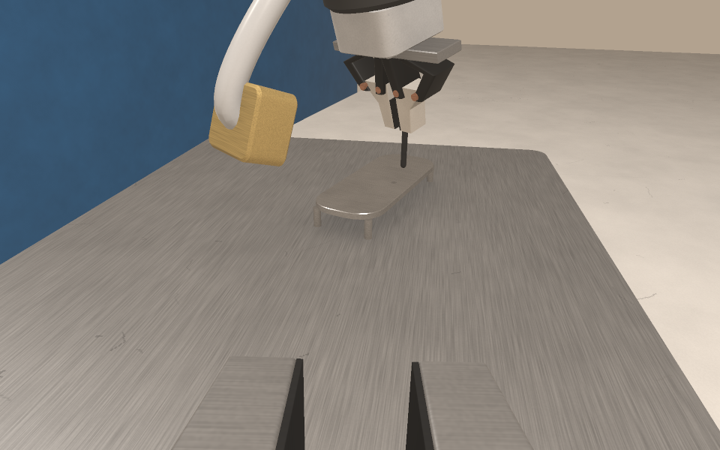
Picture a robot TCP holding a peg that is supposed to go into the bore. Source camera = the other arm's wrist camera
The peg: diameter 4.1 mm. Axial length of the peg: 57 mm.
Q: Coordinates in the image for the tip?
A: (403, 167)
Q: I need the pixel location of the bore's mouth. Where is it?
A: (393, 182)
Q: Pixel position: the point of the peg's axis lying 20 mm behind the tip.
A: (404, 139)
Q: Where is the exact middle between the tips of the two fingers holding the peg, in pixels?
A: (404, 125)
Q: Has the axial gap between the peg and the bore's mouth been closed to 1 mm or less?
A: No
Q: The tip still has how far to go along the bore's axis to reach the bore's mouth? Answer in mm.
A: 14 mm
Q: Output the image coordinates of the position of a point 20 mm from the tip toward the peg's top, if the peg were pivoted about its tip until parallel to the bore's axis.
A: (404, 139)
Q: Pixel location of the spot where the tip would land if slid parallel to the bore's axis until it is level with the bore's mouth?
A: (402, 187)
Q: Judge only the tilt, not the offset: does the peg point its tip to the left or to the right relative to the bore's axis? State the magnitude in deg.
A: 0 degrees
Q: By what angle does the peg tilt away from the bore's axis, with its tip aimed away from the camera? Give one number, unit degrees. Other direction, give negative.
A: 0
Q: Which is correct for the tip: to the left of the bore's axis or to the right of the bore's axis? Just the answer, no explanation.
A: Right
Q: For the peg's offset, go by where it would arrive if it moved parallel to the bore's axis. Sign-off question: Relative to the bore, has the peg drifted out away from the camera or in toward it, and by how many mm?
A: In toward the camera, 9 mm
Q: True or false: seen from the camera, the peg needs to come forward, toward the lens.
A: False
